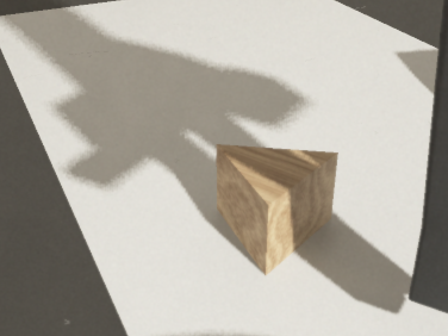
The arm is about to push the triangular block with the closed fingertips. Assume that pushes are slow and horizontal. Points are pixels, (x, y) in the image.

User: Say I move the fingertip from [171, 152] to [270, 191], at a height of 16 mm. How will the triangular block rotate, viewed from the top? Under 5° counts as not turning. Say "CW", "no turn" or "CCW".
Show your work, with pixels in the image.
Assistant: In the image, it goes mostly right.
The center of mass is at [272, 200]. Projected to the push's height, it's at [272, 192].
The push's line passes through the center of mass.
Pushing right, through the center of mass, slides it with almost no turn.
Answer: no turn
